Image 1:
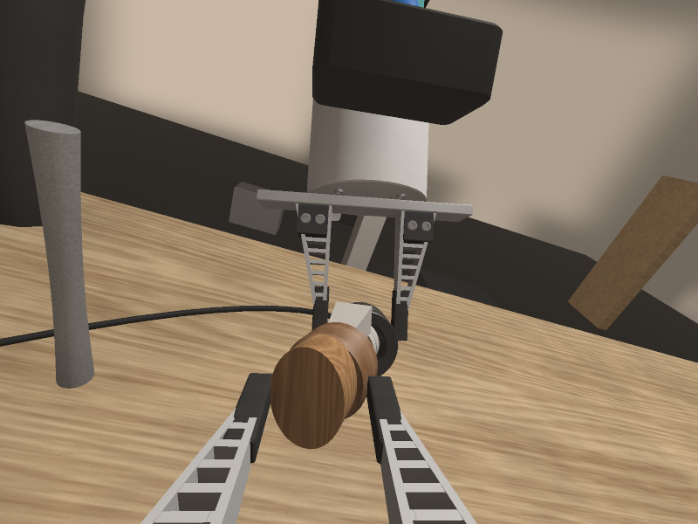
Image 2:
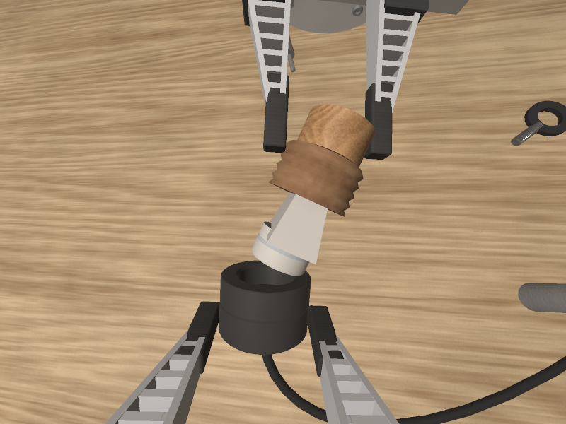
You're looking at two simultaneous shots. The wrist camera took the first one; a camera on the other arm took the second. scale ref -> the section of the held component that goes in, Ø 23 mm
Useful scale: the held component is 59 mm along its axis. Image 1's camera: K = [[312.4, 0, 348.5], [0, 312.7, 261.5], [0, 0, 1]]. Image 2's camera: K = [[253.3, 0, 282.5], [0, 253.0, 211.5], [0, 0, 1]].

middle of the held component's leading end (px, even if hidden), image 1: (356, 341)
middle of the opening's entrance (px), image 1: (362, 346)
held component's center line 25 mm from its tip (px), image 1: (340, 359)
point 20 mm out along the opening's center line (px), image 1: (367, 361)
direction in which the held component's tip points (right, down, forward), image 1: [0.30, -0.06, 0.95]
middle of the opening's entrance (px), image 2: (266, 273)
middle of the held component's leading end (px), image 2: (277, 261)
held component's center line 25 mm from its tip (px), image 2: (303, 205)
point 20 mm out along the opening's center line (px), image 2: (269, 227)
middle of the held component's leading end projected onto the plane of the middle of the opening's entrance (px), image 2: (276, 278)
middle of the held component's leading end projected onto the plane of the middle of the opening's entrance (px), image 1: (355, 336)
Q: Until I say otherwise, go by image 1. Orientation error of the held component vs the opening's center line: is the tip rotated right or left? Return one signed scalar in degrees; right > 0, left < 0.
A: 20.1
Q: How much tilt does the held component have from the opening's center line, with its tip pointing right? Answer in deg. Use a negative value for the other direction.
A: 20.1
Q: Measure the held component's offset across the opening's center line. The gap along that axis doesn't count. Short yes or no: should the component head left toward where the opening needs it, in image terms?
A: No
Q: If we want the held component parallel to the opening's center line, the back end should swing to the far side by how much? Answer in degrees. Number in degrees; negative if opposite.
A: 6.5
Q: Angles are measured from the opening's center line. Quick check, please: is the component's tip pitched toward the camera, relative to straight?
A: No
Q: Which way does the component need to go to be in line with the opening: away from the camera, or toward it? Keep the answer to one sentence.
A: It needs to go away from the camera.
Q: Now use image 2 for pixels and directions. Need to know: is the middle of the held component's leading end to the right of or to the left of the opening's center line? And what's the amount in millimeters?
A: 4.1 mm right
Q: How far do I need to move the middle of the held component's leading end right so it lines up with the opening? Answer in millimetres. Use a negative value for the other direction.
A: -4.1
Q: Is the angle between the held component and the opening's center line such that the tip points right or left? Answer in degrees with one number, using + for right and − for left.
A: -21.0
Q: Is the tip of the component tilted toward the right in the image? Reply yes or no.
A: no
